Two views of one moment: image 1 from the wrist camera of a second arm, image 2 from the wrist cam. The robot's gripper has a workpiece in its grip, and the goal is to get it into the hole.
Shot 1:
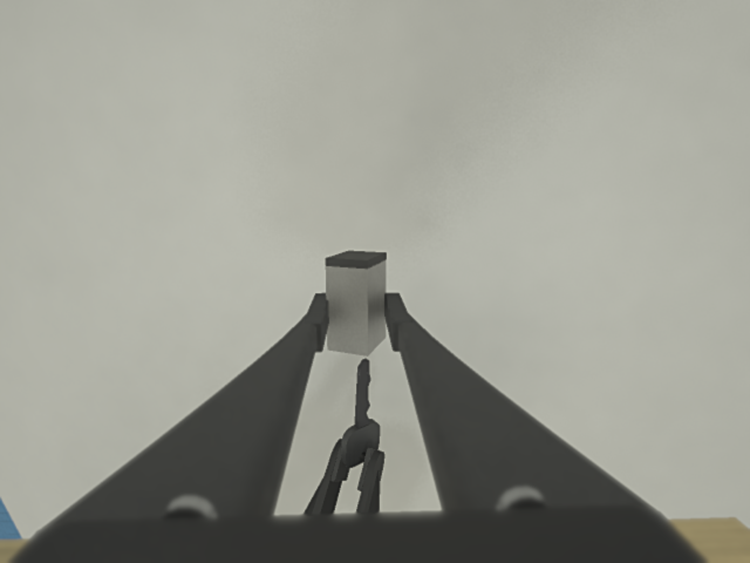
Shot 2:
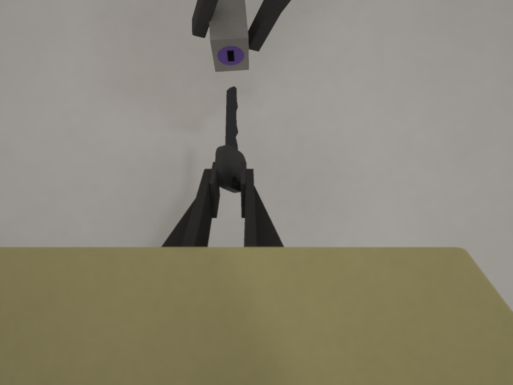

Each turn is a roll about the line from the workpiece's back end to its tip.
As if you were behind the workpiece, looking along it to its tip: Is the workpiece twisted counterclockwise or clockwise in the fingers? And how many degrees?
Counterclockwise, 31°
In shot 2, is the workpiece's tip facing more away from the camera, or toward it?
Away
